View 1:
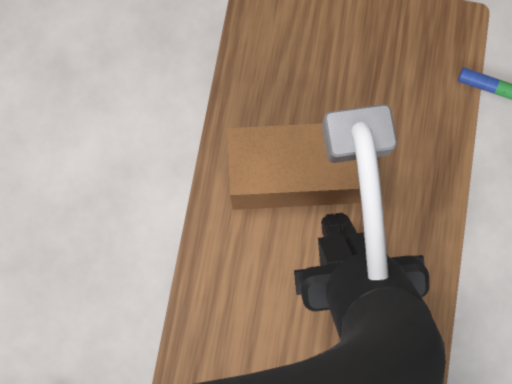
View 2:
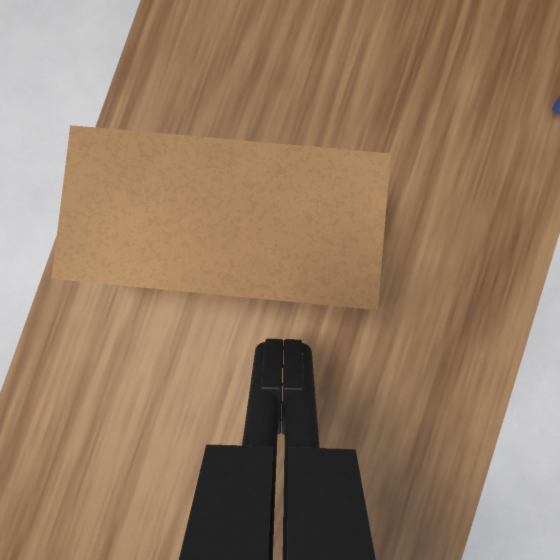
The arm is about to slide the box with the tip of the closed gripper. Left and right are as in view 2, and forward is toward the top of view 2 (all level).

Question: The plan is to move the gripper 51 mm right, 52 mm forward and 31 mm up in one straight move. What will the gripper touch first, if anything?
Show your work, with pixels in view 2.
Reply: Path of the gripper's tip: [283, 360] to [405, 246]
Height above the table: 40 mm to 71 mm
After 25 mm, a finger hits the box at [336, 305].
Answer: The box

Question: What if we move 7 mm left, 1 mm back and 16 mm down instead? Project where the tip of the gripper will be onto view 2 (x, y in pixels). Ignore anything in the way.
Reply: [269, 357]

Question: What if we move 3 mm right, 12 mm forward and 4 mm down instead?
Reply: [289, 335]

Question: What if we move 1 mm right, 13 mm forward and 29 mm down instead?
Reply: [285, 328]

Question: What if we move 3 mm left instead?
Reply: [276, 360]

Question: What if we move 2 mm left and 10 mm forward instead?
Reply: [279, 340]

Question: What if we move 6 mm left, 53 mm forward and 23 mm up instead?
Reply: [269, 246]

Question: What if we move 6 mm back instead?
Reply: [283, 373]
